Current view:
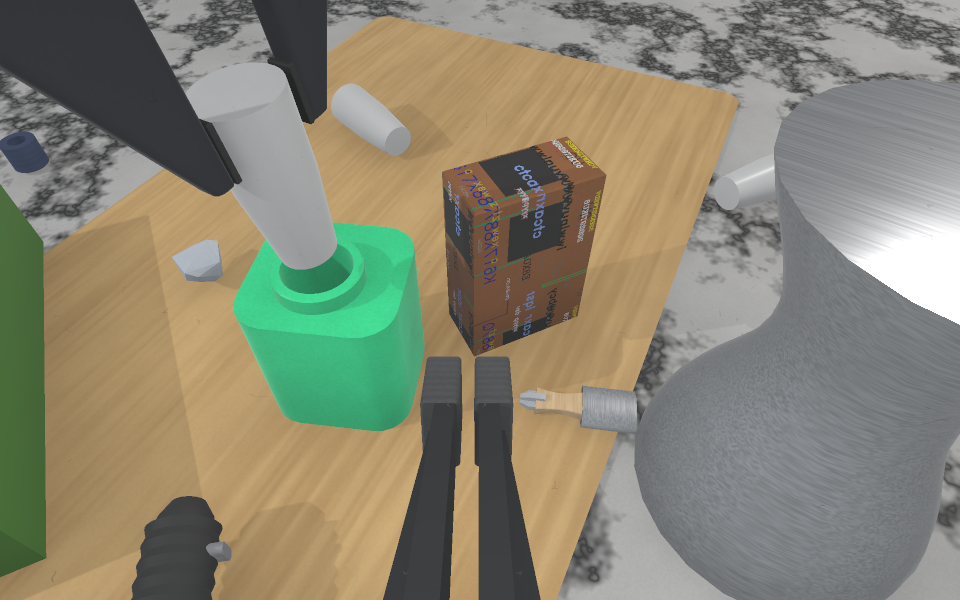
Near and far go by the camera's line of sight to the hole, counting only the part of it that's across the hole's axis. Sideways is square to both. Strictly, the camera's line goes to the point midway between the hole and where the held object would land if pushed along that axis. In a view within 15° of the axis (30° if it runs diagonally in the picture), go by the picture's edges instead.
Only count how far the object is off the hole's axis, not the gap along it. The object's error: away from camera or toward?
Toward the camera.
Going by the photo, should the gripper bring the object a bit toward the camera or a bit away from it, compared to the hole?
A bit away from the camera, 5.9 mm.
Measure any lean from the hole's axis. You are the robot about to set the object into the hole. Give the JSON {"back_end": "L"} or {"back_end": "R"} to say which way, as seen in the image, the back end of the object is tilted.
{"back_end": "L"}
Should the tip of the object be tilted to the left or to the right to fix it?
The tip should be tilted to the left.
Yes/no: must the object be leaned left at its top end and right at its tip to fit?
no
